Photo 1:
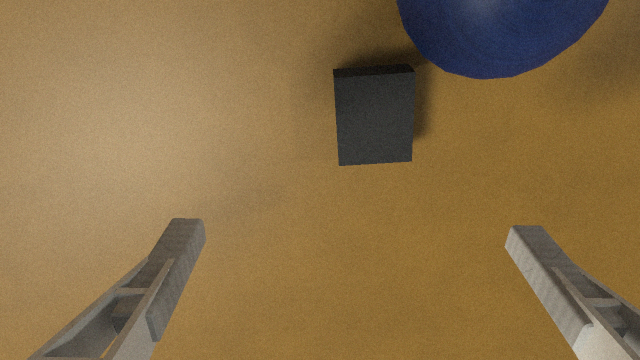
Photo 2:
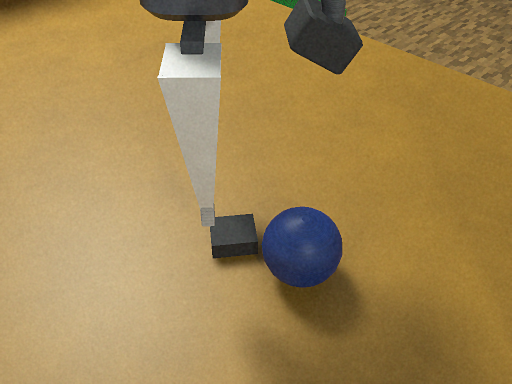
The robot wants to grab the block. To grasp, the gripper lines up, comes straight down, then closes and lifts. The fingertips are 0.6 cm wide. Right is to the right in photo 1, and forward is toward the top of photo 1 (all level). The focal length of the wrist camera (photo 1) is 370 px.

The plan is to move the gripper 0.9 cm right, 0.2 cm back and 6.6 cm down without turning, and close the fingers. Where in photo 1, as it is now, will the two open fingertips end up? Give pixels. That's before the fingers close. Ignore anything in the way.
[268, 147] and [464, 151]

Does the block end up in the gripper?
Yes

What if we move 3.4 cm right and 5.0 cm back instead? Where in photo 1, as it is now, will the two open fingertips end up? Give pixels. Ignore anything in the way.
[320, 344] and [568, 350]

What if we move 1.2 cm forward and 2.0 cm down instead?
[217, 163] and [488, 169]

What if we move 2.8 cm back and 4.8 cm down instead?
[246, 216] and [444, 220]

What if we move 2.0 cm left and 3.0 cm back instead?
[160, 302] and [425, 308]

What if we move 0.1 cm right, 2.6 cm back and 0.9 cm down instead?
[227, 275] and [481, 280]

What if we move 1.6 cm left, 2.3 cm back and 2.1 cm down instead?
[186, 246] and [423, 251]

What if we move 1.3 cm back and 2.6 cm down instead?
[230, 216] and [468, 221]

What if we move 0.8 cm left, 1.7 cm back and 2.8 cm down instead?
[211, 222] and [443, 227]
